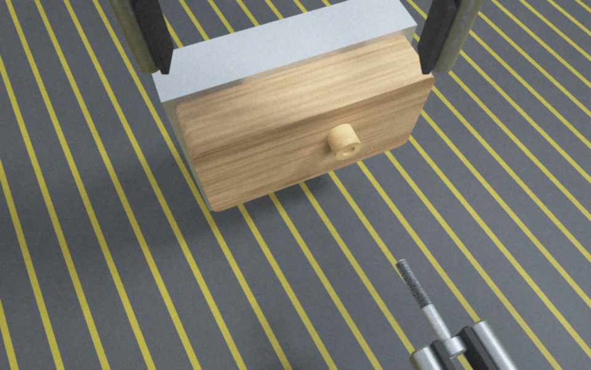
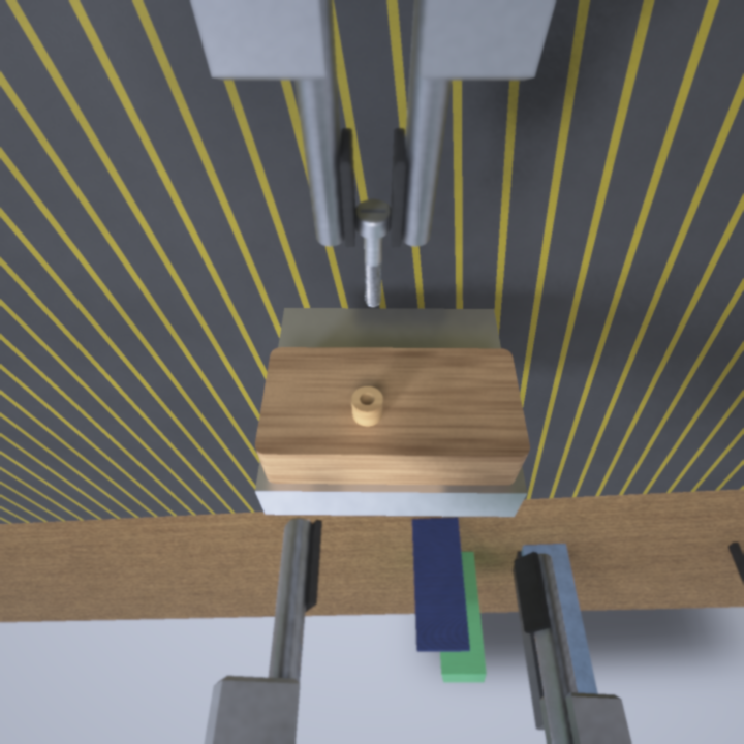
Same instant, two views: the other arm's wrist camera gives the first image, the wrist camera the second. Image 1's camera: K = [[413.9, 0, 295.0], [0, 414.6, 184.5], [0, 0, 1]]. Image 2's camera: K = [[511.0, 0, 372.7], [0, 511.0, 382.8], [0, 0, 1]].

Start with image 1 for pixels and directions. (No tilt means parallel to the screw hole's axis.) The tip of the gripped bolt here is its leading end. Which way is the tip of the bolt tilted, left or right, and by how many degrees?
Left, 3 degrees
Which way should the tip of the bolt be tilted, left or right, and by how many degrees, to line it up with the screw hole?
Right, 3 degrees
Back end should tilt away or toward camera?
away
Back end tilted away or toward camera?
toward
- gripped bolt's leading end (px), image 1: (400, 262)
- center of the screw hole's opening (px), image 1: (348, 151)
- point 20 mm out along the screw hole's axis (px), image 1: (374, 198)
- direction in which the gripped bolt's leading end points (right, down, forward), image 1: [-0.37, -0.75, 0.55]
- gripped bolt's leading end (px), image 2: (373, 300)
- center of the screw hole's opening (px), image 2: (367, 398)
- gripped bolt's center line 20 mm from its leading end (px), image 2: (373, 245)
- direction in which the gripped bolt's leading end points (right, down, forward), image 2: [0.00, 0.46, 0.89]
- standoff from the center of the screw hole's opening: 42.1 mm
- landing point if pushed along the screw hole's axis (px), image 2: (373, 395)
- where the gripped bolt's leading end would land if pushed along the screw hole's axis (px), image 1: (343, 155)
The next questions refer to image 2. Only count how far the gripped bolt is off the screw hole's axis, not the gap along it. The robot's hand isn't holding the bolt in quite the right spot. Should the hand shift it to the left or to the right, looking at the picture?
It should shift it to the left.
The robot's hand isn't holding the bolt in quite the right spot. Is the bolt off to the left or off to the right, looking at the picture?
It's off to the right.
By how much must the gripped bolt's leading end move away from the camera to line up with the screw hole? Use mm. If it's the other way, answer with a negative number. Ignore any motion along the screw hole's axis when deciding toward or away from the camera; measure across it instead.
-1.3
